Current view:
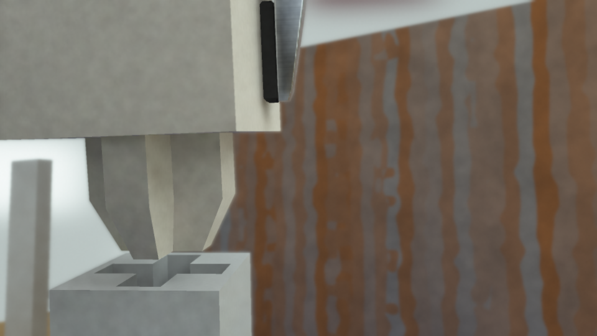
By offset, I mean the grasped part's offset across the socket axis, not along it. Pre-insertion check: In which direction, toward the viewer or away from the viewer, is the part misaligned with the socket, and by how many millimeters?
Toward the viewer, 9 mm
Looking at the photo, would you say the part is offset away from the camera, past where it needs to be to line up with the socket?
No
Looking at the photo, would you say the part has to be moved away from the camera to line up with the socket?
Yes
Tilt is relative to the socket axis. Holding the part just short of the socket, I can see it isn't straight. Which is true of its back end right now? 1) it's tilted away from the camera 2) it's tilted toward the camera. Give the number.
2
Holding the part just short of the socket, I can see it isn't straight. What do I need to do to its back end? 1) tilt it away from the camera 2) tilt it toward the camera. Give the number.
1
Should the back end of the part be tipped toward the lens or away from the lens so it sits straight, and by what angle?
Away from the lens, 2°
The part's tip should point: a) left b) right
a
